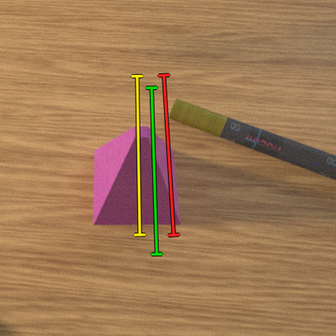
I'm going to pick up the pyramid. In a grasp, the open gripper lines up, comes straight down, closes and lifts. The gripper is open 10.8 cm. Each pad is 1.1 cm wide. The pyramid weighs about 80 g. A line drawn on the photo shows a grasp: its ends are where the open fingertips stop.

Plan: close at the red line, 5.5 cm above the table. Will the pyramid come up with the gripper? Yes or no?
No
